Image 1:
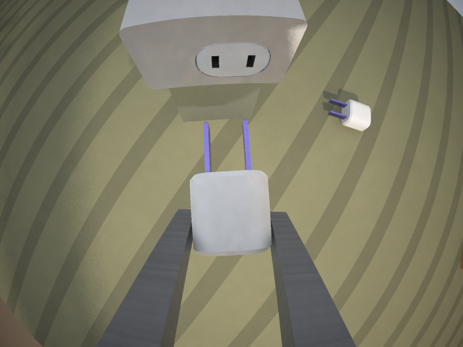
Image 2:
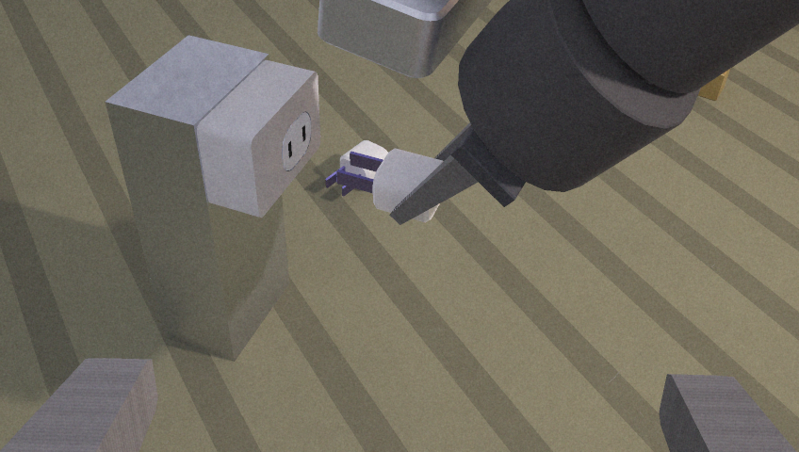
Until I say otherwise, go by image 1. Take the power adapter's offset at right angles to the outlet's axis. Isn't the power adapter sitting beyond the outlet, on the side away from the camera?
Yes

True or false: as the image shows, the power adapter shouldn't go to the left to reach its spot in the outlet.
True
